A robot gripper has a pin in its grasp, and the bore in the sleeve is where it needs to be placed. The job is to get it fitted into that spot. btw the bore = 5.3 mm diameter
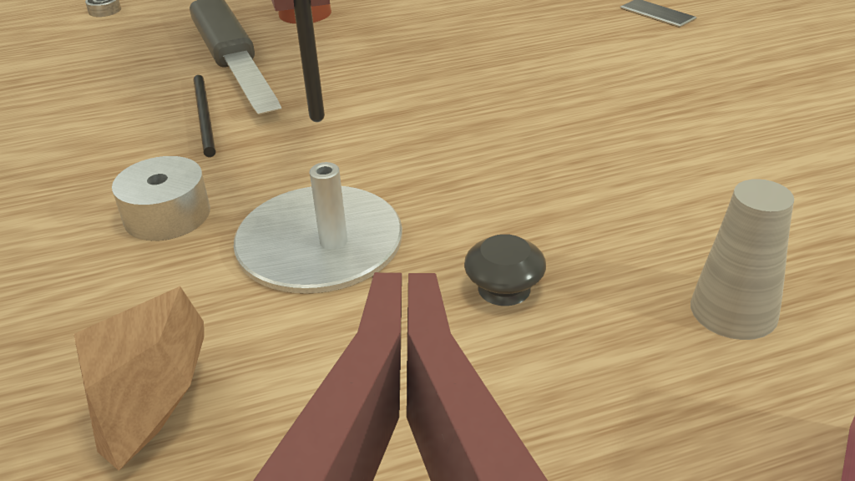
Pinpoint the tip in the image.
(317, 121)

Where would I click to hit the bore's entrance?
(324, 169)

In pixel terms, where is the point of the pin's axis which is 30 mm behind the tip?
(305, 31)

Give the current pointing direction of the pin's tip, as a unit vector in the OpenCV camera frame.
[0.04, 0.79, 0.61]

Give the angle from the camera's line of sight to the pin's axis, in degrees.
61 degrees

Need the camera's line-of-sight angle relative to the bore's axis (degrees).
58 degrees

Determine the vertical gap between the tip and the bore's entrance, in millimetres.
16.3 mm

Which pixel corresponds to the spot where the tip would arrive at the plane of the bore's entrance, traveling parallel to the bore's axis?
(323, 164)

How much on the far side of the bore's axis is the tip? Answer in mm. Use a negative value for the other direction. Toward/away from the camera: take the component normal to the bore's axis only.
3.0

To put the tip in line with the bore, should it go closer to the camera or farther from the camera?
closer
